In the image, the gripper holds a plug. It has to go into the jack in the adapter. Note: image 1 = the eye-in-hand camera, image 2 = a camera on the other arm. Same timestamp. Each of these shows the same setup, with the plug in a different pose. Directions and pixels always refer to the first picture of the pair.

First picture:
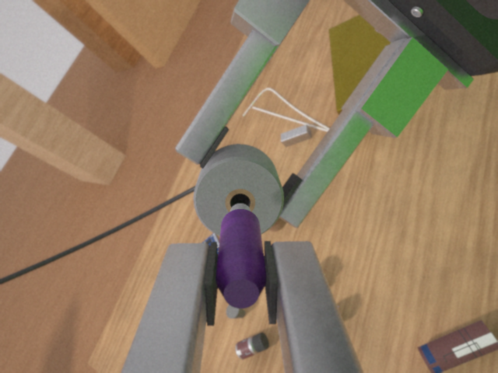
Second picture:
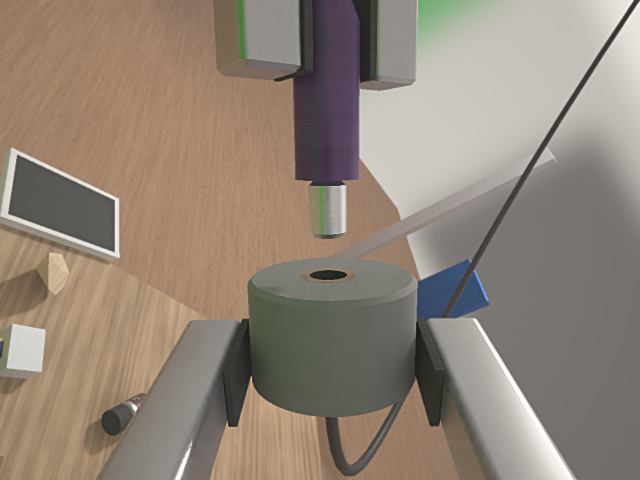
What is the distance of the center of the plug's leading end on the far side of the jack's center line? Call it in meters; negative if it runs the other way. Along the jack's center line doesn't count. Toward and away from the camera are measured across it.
0.0000
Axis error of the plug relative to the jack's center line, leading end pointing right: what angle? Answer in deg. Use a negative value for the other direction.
0.0
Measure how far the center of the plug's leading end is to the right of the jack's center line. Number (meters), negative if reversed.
0.0000
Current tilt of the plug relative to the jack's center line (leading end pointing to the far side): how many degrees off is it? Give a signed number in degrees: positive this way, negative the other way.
0.0
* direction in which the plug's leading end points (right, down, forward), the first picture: [-0.04, -0.36, 0.93]
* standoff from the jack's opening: 0.0098 m

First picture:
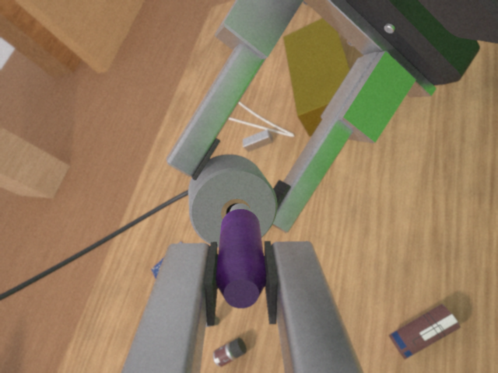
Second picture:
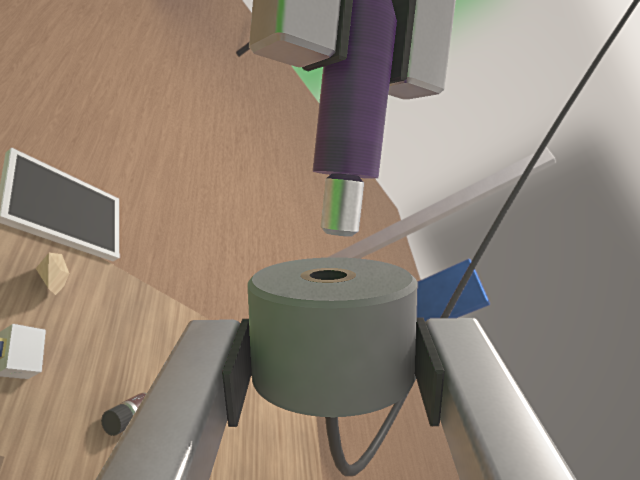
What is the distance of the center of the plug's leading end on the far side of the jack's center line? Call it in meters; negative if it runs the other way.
-0.0048
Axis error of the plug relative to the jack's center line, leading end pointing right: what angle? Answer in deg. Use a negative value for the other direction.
8.3
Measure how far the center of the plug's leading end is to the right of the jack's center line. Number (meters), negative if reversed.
0.0020
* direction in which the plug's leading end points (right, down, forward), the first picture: [-0.04, -0.36, 0.93]
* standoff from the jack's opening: 0.0110 m

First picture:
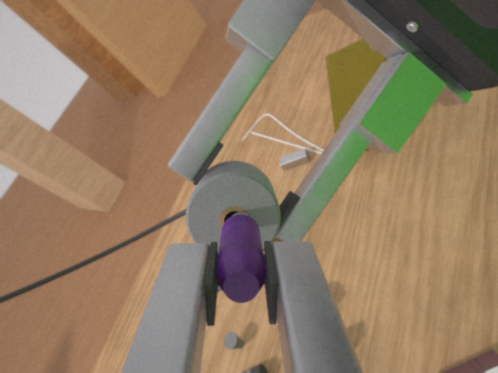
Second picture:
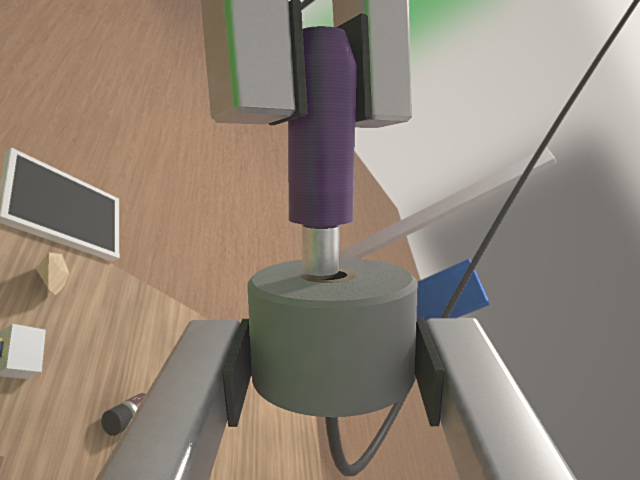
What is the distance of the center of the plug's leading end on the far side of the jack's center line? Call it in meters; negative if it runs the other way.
-0.0001
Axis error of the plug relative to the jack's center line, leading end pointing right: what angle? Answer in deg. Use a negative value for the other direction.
0.0
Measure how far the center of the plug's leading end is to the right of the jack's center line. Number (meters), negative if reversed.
0.0025
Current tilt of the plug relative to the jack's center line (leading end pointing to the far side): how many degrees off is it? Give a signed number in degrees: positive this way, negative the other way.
2.3
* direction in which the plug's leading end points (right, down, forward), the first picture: [-0.04, -0.24, 0.97]
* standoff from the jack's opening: 0.0003 m

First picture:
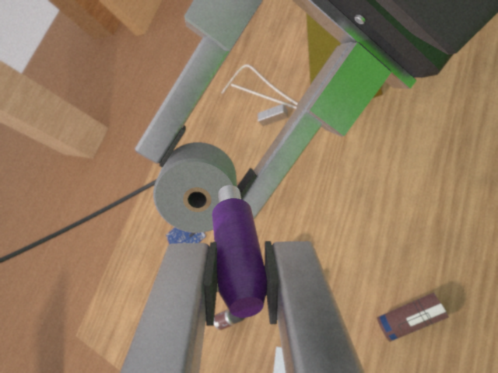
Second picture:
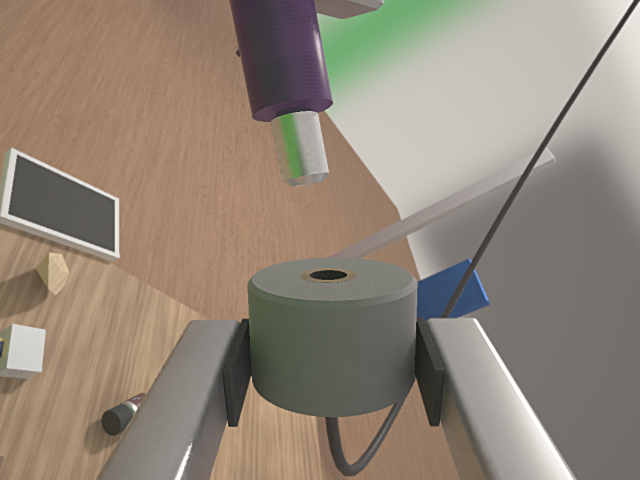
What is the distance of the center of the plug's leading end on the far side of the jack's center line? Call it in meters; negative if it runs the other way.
-0.0175
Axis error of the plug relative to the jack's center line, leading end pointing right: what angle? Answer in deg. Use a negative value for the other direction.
-5.7
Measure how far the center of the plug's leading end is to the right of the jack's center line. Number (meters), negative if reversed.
0.0139
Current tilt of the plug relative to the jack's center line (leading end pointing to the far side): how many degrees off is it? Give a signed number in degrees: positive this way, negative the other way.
-10.5
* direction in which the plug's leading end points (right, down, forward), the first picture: [-0.15, -0.60, 0.79]
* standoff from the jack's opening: 0.0239 m

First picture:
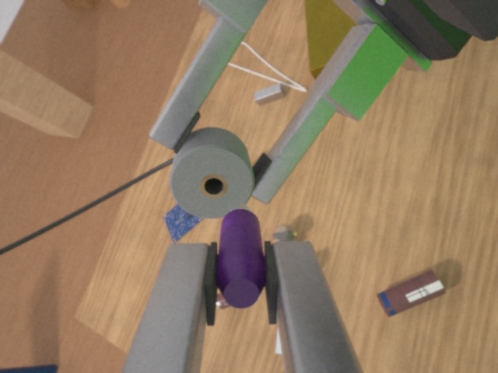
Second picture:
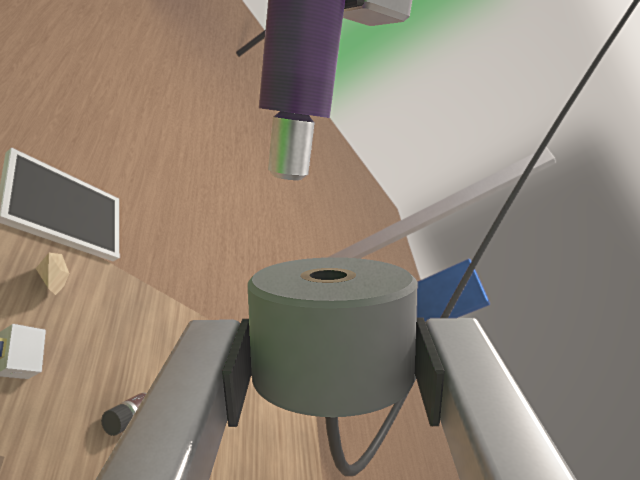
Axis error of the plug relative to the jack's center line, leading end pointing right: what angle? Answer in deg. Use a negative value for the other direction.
3.7
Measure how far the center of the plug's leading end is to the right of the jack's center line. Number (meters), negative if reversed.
0.0112
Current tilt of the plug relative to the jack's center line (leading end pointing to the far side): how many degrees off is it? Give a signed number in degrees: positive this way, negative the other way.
8.8
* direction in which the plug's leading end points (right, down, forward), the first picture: [-0.04, -0.36, 0.93]
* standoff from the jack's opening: 0.0246 m

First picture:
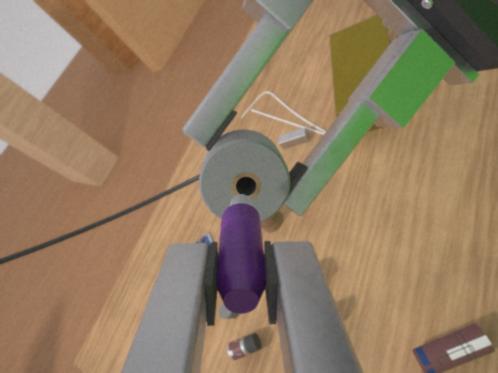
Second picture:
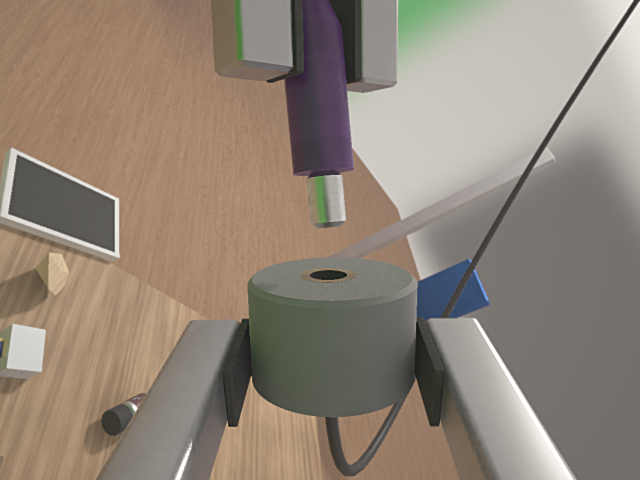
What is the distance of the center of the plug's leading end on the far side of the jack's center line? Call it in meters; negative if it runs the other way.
0.0028
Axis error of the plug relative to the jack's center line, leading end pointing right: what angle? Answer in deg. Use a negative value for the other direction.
1.4
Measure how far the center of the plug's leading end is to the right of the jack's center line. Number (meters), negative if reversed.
-0.0028
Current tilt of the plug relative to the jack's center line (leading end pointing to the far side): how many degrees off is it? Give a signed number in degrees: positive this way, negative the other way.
-8.9
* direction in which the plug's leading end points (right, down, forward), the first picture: [-0.03, -0.48, 0.88]
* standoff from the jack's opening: 0.0115 m
